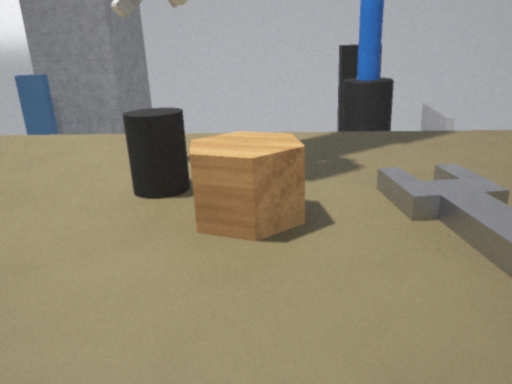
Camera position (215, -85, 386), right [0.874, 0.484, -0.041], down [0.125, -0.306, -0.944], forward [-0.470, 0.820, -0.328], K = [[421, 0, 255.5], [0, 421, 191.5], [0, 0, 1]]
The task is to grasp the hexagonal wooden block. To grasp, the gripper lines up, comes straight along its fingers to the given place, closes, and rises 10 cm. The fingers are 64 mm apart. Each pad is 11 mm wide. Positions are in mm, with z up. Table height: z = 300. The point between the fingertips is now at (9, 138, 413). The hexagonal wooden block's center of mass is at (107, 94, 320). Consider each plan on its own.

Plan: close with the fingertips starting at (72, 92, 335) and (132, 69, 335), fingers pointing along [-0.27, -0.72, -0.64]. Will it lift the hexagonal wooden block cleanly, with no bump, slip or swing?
Yes

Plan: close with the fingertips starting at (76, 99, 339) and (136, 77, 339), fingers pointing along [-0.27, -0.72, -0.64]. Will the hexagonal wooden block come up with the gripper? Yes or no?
Yes

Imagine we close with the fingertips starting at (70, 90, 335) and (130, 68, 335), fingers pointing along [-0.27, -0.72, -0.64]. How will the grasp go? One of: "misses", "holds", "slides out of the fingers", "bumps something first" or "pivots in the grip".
holds

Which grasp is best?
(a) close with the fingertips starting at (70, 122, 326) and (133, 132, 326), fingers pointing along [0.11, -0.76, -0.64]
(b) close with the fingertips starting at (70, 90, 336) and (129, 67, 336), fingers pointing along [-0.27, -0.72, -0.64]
(b)

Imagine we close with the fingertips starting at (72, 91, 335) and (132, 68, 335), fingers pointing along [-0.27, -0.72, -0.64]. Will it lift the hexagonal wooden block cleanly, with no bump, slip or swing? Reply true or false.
true
